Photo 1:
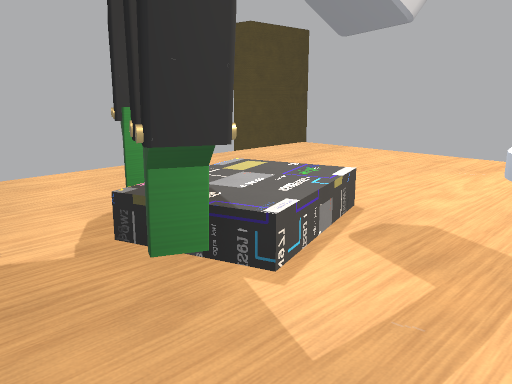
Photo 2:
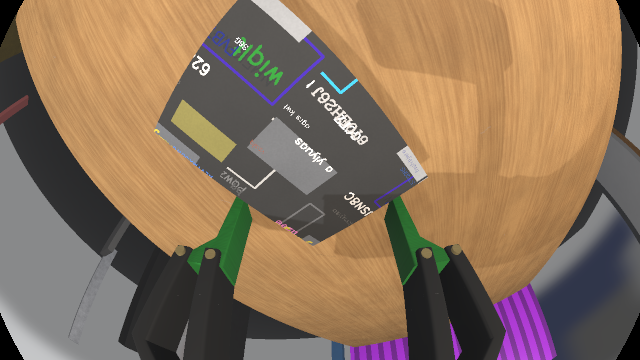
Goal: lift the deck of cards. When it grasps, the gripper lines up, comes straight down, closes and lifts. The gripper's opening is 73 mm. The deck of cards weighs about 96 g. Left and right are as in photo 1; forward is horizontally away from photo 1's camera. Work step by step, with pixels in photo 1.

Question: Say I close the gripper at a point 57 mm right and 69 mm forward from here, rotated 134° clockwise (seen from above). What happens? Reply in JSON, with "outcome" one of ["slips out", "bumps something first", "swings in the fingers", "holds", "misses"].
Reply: Open fingertips: (232, 176) and (362, 187)
Their height above the table: 8 mm
Way in: clear.
The fingers overlap it by 11 mm from their tips.
Width at the pads: 67 mm
Once gripped, the pads press on it head-on.
Weight: about 96 g
Center of mass: (250, 199), 46 mm horizontally from the middle of where it's gripped
The pads can hold that.
Answer: {"outcome": "holds"}
